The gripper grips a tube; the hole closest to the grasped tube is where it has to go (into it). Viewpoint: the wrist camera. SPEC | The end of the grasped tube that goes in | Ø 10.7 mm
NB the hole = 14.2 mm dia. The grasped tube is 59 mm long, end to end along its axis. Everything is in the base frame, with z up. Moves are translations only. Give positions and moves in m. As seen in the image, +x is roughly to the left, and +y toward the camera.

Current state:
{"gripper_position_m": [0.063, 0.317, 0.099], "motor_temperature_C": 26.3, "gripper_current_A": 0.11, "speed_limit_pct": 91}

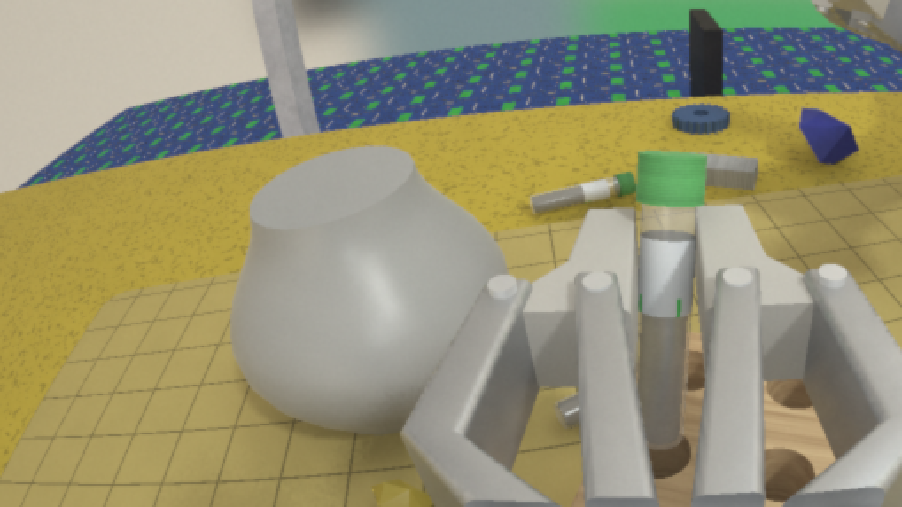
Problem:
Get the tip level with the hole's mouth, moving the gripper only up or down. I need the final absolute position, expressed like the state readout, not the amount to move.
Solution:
[0.063, 0.317, 0.097]
